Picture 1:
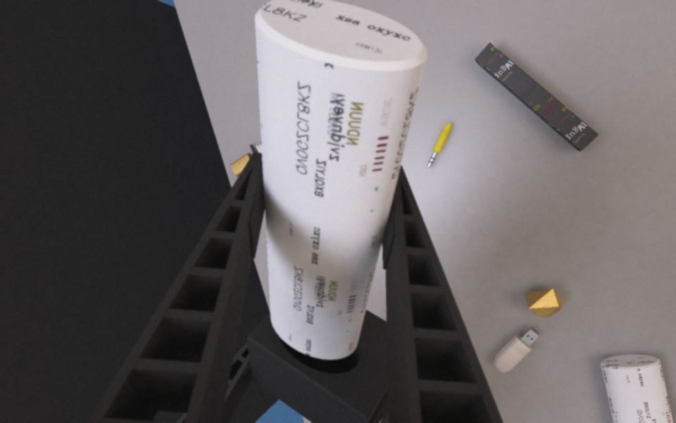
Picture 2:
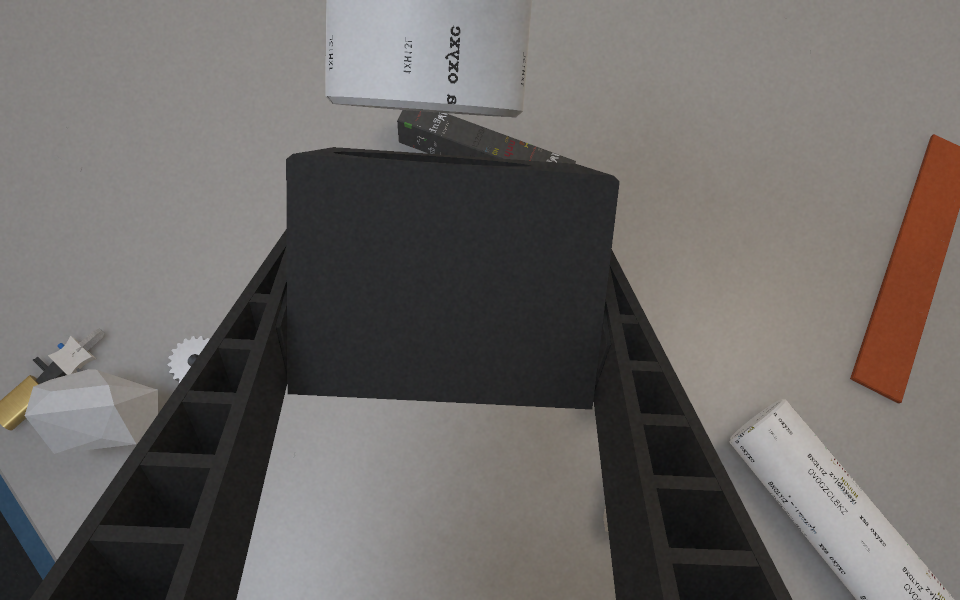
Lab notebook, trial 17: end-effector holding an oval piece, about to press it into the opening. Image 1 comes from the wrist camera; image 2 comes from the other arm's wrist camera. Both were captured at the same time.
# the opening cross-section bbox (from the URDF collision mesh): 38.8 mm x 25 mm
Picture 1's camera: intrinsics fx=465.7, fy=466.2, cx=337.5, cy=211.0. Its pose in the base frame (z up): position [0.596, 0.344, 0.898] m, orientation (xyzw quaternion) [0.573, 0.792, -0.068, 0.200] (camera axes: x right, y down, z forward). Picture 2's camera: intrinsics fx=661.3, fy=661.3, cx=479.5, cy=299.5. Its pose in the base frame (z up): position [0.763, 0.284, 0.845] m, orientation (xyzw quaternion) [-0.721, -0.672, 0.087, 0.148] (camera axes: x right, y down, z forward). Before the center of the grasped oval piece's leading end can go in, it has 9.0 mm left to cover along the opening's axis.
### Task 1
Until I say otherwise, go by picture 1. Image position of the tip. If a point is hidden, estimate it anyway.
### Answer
[313, 328]

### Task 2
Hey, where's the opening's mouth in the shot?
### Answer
[318, 338]

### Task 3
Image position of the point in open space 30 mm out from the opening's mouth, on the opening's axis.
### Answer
[322, 300]

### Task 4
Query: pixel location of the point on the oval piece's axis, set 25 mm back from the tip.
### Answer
[316, 294]

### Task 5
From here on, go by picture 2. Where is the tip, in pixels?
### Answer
[425, 110]

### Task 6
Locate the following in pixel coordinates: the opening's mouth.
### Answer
[432, 158]

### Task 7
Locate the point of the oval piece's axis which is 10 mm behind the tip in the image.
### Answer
[428, 55]

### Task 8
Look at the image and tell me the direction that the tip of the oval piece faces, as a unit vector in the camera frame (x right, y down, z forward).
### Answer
[-0.07, 0.97, 0.25]

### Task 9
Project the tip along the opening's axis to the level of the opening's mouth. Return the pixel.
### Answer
[423, 158]

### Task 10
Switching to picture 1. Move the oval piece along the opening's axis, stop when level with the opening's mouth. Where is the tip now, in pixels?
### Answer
[312, 338]

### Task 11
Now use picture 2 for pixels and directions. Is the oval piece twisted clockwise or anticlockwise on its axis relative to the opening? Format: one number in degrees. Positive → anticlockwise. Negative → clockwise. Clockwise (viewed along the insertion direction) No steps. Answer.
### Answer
6

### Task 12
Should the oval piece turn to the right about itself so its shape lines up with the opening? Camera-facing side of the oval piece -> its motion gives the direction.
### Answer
no

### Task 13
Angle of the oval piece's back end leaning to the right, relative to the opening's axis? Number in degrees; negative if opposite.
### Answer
0

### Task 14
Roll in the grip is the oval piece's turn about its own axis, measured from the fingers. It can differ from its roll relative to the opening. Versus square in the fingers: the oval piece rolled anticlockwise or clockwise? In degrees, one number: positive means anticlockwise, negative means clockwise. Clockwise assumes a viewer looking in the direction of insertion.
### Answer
-24

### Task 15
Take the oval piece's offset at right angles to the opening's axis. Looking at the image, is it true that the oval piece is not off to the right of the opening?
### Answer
Yes

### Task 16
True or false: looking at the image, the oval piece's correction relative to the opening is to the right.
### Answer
True

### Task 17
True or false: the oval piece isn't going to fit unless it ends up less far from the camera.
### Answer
False

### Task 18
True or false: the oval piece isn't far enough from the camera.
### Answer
True

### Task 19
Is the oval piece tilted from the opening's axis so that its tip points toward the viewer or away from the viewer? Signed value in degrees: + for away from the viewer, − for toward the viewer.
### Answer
0
